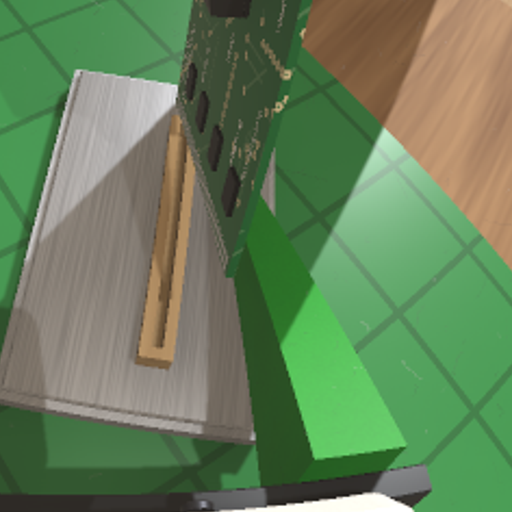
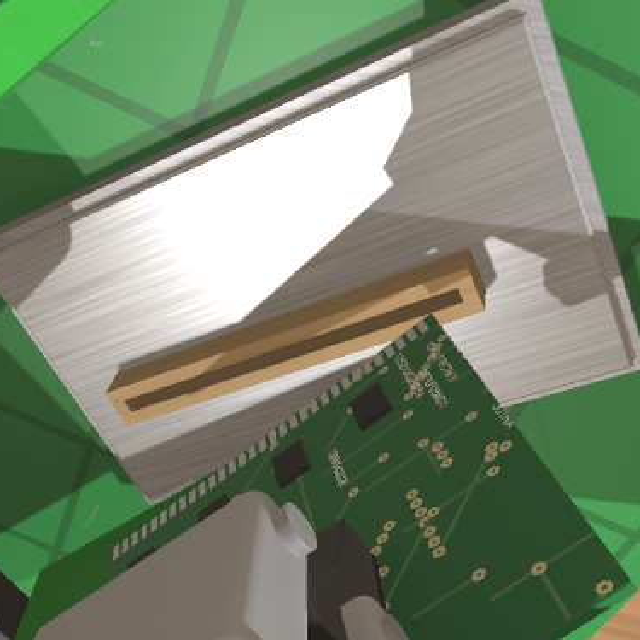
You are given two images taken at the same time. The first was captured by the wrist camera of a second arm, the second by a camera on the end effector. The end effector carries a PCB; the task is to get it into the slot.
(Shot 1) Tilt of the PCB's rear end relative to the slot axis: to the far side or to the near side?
Far side
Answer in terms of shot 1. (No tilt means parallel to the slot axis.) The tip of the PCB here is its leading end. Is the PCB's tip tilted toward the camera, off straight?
Yes.
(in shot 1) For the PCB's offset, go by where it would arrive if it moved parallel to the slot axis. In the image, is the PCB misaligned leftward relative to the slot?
No
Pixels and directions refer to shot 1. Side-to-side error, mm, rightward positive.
2 mm
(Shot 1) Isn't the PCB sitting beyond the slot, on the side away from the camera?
Yes
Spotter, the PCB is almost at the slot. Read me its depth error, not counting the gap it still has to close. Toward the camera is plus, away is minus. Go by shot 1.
-1 mm
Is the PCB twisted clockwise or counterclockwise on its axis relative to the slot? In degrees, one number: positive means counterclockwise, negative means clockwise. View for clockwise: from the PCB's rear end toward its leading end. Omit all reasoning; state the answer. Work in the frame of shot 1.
11
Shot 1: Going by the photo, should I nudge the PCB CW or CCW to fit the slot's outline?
Nudge it 11° CW.
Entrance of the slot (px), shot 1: [173, 224]
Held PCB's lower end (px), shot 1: [199, 174]
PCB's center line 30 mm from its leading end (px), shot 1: [226, 51]
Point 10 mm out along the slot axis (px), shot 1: [179, 203]
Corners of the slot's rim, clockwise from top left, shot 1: [180, 123], [189, 125], [163, 348], [151, 346]
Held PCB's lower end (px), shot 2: [264, 441]
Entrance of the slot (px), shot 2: [280, 355]
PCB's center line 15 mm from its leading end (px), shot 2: [275, 489]
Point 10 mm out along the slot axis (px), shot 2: [268, 387]
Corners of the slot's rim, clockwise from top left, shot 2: [124, 400], [456, 288], [462, 302], [132, 411]
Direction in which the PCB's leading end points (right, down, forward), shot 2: [-0.13, -0.51, 0.85]
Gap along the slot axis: 22 mm
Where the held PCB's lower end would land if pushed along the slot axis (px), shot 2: [290, 366]
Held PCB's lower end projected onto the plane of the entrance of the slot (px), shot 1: [184, 223]
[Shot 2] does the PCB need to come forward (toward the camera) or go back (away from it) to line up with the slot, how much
forward, 1 mm
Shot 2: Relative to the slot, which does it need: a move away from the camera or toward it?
toward
